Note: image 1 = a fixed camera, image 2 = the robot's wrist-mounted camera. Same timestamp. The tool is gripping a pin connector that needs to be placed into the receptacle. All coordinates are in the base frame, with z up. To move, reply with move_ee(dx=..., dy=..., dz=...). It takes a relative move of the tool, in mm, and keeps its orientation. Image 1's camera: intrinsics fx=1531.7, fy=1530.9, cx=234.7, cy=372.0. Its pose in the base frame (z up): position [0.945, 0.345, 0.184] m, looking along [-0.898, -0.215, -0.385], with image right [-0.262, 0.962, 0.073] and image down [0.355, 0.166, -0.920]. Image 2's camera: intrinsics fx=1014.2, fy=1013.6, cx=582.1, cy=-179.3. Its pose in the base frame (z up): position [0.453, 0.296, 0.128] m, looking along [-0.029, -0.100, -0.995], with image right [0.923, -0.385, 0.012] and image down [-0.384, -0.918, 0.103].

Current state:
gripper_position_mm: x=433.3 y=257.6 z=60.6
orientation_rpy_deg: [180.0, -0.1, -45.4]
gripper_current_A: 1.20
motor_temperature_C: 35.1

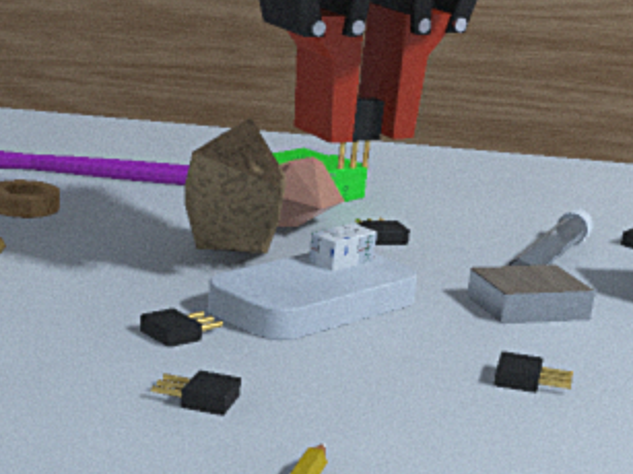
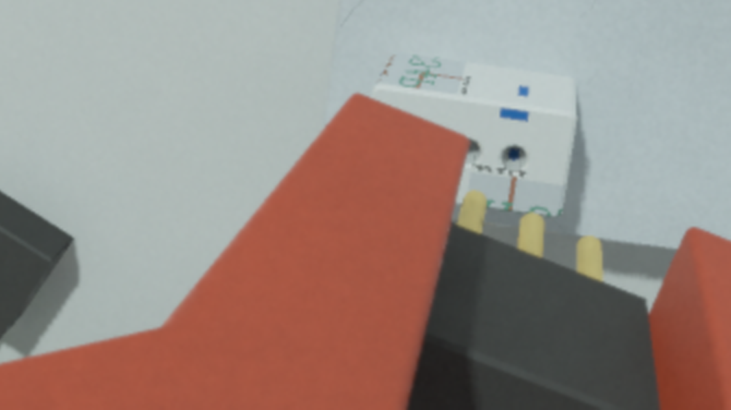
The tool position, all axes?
x=433.3 y=257.6 z=60.6
